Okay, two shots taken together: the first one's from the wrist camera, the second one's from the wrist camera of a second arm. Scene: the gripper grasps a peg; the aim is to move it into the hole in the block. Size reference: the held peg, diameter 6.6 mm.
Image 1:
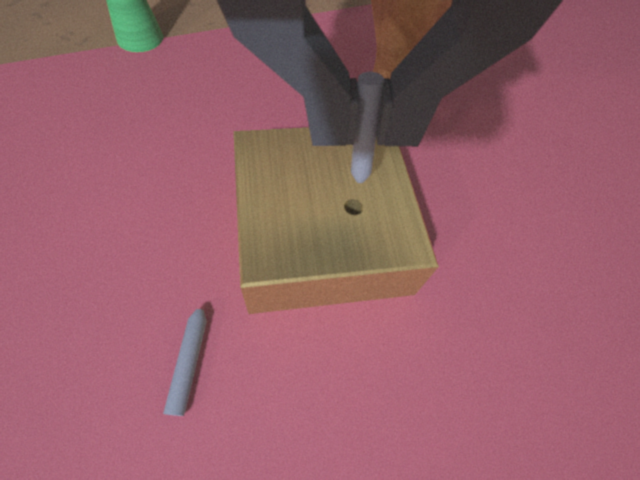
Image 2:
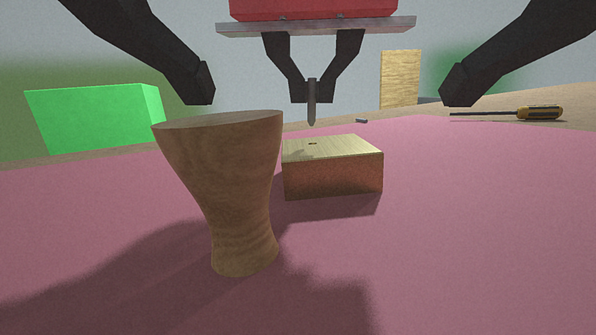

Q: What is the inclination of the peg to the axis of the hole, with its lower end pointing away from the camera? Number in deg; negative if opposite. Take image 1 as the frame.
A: -6
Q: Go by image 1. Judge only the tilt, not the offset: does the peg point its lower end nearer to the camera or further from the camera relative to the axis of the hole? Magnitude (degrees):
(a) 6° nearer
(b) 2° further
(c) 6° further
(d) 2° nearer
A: a
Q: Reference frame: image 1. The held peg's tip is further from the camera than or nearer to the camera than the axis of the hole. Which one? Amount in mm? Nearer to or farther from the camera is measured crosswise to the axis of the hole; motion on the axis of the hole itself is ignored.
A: 1 mm further
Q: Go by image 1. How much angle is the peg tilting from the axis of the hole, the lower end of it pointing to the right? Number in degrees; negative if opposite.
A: 7
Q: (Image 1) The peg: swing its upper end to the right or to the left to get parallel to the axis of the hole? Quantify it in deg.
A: 7° right
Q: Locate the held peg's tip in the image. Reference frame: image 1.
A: (360, 180)
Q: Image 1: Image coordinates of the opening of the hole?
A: (353, 207)
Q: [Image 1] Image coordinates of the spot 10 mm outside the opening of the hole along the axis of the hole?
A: (358, 190)
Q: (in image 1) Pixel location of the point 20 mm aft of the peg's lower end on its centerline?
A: (365, 129)
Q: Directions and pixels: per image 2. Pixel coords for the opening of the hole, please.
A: (312, 143)
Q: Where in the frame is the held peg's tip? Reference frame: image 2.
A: (311, 125)
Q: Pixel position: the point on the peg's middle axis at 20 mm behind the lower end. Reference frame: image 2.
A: (311, 99)
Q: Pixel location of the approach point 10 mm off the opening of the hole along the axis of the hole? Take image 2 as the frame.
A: (311, 131)
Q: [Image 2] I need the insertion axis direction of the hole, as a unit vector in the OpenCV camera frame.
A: [0.08, 0.94, 0.32]
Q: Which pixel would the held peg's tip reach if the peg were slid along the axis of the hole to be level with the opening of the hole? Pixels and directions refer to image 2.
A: (312, 143)
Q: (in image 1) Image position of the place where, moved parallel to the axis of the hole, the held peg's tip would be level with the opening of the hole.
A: (353, 205)
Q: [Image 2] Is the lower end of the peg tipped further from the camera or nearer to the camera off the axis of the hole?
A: further
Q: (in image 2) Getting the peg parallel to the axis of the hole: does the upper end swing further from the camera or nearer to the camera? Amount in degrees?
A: 8° further
